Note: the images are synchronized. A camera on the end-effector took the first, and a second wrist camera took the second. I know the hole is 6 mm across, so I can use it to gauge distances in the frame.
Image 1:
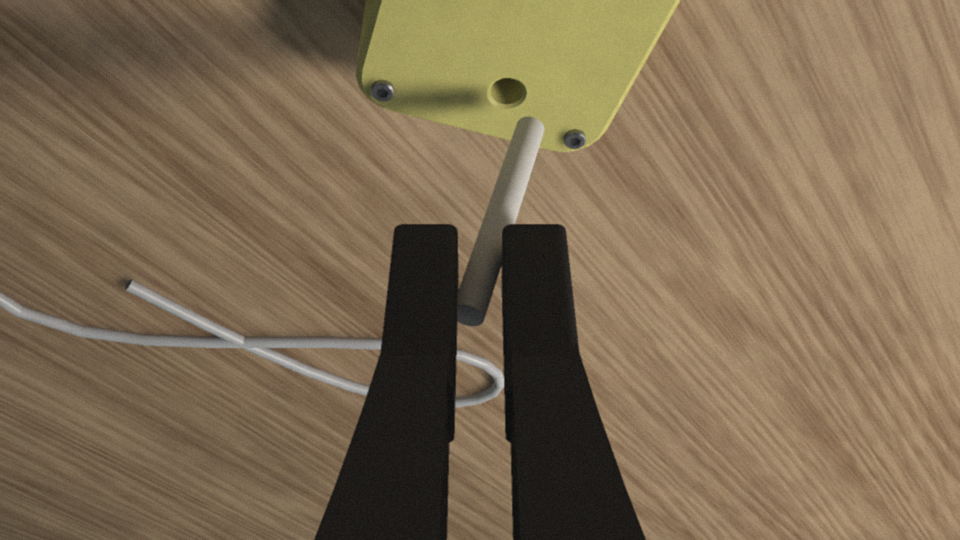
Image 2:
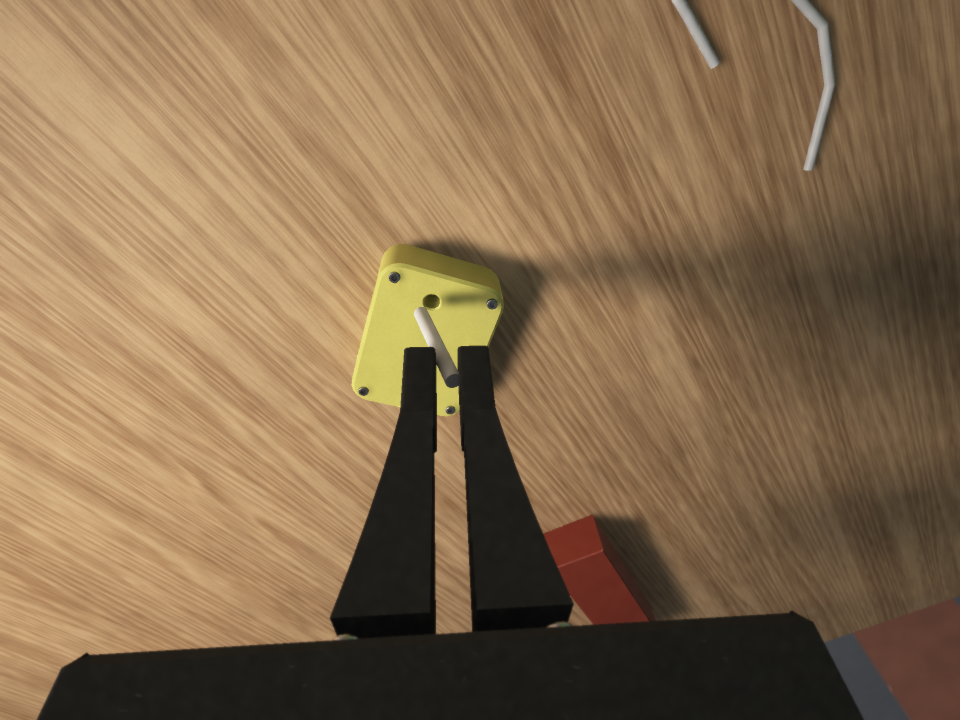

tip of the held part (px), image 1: (530, 127)
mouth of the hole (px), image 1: (506, 93)
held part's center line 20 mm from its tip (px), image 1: (503, 208)
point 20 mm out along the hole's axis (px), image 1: (509, 170)
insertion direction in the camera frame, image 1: [0.00, -0.76, 0.64]
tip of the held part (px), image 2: (420, 313)
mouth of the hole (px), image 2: (432, 302)
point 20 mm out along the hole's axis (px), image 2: (431, 330)
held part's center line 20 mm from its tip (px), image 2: (434, 341)
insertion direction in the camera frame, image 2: [-0.07, -0.56, 0.83]
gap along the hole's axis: 8.8 mm
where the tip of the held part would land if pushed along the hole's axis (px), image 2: (421, 301)
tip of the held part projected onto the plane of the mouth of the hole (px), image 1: (528, 95)
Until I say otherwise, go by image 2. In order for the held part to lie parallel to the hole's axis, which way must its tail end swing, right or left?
left
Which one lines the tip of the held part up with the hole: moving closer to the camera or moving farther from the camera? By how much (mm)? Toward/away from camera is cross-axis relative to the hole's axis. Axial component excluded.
0.1 mm farther
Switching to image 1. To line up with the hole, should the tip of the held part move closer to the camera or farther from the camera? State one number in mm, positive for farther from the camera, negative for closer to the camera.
-0.7
